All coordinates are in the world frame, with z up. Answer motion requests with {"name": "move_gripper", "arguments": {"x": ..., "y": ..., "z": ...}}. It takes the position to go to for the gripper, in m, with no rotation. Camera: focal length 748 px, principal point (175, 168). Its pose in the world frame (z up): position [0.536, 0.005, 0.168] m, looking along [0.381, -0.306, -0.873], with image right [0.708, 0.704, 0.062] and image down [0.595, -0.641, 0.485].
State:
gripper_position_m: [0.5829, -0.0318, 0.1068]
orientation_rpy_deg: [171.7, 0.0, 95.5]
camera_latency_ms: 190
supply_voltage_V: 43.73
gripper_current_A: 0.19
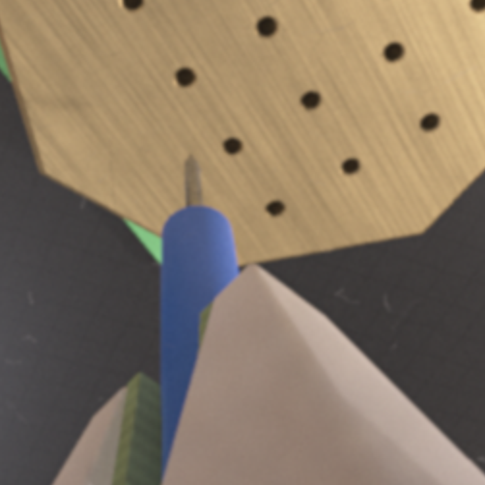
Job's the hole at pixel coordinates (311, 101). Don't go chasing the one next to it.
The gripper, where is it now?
[0.5829, -0.0318, 0.1068]
